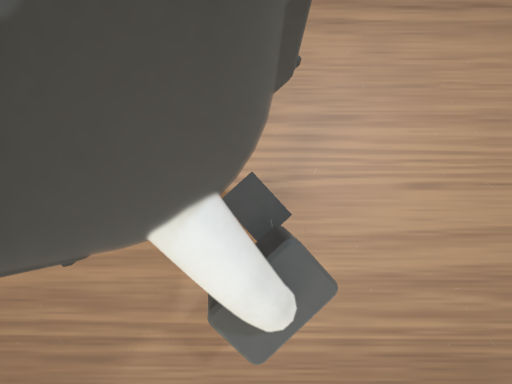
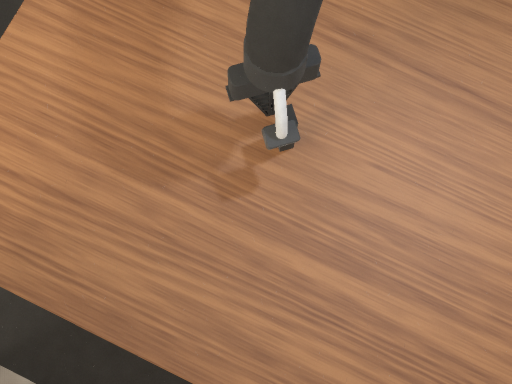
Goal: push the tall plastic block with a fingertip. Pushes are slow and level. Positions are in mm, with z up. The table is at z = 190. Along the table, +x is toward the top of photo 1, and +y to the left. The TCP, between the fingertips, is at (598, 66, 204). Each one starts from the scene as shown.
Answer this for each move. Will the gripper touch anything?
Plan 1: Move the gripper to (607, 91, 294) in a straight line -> No.
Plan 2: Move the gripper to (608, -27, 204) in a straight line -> Yes.
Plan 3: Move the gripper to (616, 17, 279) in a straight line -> No.
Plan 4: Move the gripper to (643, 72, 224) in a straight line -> No.
